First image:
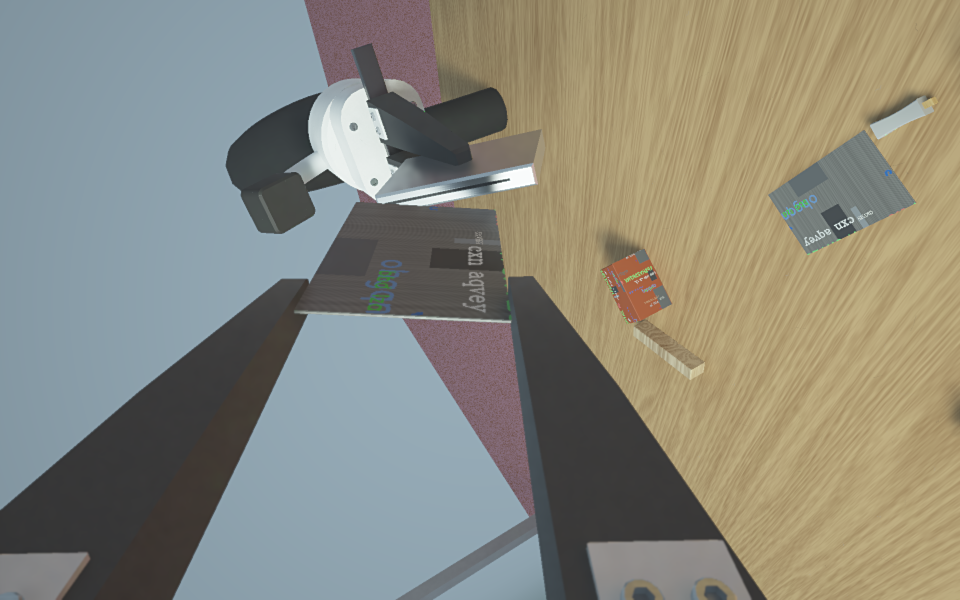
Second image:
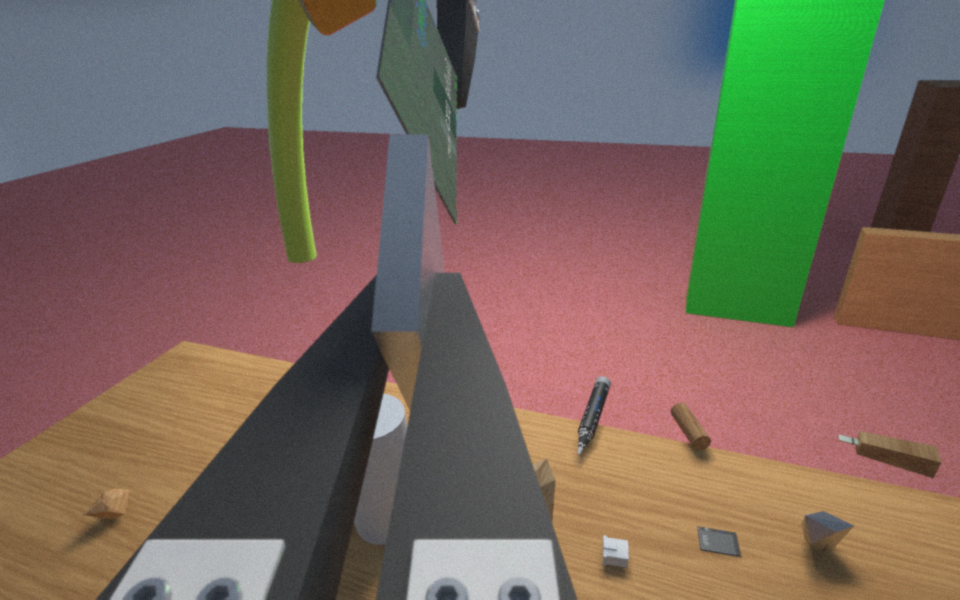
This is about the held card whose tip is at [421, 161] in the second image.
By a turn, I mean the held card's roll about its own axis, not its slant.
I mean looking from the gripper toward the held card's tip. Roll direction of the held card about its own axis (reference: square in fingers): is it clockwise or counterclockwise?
Clockwise
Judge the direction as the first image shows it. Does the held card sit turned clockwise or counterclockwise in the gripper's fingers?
Clockwise
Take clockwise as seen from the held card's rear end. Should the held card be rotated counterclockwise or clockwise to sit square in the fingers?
Counterclockwise
